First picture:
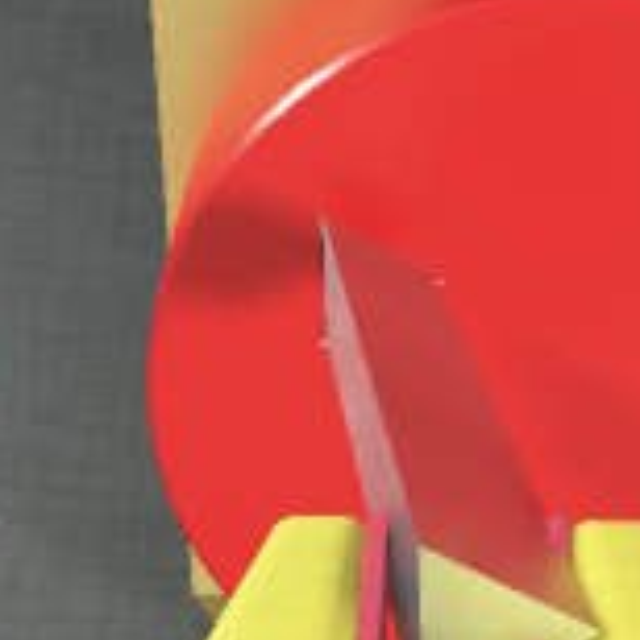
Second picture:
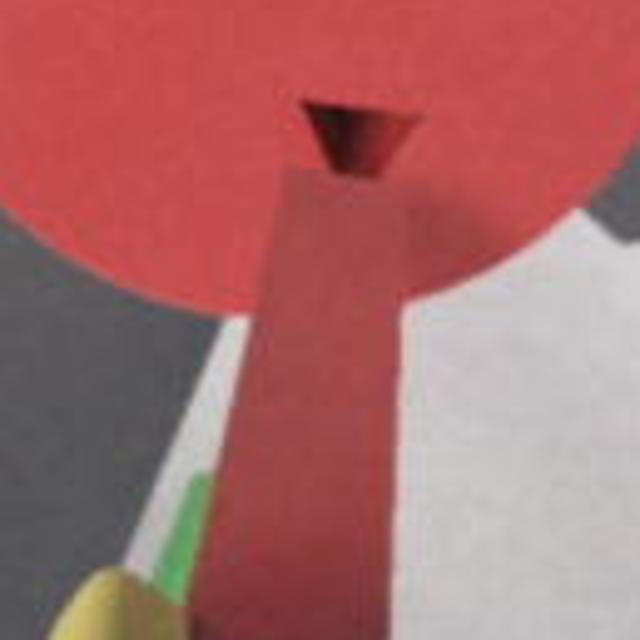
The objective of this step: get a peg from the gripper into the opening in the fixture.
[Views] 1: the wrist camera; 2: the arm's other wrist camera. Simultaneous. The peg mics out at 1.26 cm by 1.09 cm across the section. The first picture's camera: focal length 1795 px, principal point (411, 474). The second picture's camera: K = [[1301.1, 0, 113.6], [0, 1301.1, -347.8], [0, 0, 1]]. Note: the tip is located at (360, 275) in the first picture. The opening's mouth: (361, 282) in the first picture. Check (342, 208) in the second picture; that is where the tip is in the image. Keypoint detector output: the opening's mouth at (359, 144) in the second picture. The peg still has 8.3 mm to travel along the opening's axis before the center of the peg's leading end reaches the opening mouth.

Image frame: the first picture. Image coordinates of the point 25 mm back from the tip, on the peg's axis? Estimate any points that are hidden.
(385, 350)
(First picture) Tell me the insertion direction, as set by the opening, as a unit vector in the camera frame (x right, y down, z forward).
[-0.02, -0.49, 0.87]
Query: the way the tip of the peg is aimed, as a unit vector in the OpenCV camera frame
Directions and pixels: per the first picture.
[-0.11, -0.37, 0.92]
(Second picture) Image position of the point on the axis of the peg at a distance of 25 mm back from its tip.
(323, 351)
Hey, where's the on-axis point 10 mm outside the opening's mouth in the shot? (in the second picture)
(368, 183)
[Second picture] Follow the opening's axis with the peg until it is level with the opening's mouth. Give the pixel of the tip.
(336, 174)
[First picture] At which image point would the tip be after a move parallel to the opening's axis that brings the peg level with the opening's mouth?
(360, 244)
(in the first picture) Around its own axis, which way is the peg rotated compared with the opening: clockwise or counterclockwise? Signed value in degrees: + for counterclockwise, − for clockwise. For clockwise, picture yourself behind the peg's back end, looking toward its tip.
0
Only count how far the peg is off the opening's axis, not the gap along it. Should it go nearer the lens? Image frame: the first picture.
No
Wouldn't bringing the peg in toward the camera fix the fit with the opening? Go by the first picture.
No
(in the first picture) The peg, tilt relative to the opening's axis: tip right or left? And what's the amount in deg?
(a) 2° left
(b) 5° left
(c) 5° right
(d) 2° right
b
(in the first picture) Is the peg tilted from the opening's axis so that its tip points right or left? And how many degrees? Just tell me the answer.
5° left
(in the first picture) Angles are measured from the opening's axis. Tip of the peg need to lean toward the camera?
Yes
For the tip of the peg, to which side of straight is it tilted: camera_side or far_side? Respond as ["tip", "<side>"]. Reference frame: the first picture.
["tip", "far_side"]
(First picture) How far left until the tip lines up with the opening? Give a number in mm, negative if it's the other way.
-0.1
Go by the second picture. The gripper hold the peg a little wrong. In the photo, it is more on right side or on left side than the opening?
Left side
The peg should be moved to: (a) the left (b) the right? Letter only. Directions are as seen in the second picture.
b
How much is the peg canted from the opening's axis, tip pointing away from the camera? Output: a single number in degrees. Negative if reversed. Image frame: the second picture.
-1
